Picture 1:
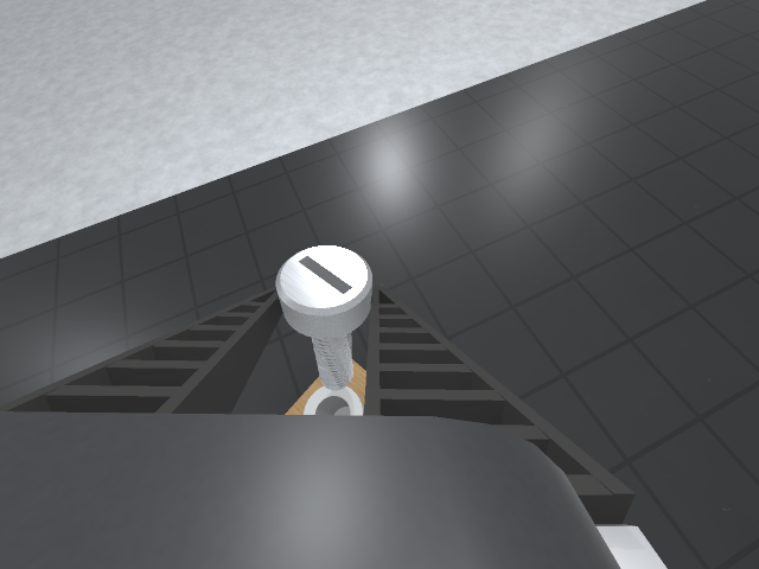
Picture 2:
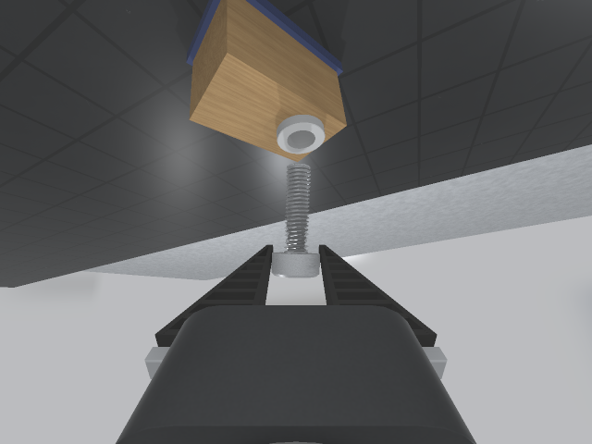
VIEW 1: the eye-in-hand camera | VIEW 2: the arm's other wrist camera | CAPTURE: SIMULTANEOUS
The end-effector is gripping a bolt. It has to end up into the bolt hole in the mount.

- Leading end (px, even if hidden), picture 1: [336, 375]
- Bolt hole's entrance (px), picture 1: [332, 414]
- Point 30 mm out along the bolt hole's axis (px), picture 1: [317, 406]
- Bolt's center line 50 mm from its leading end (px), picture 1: [328, 312]
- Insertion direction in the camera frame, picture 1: [0.07, 0.47, 0.88]
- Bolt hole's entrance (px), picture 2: [301, 140]
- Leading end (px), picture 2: [298, 166]
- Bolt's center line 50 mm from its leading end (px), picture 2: [296, 243]
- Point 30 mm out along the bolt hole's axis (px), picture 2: [306, 184]
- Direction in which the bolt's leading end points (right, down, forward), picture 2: [0.03, -1.00, 0.09]
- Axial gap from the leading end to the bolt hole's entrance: 7.9 mm
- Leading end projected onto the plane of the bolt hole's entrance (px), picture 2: [297, 156]
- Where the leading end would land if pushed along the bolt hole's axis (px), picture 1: [339, 378]
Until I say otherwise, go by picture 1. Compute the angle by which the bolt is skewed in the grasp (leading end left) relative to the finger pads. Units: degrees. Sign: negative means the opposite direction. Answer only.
2
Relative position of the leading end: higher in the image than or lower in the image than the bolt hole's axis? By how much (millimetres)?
Higher, 16.7 mm
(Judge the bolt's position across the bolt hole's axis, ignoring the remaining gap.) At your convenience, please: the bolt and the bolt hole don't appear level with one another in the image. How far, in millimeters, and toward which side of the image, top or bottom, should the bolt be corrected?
Toward the bottom, 16.7 mm
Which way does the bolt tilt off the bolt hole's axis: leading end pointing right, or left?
Left
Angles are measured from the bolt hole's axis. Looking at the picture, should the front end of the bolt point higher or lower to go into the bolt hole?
higher
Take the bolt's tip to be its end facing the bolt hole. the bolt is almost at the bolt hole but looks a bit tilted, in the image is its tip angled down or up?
its tip is angled down.
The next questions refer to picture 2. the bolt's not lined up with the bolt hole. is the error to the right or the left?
to the left
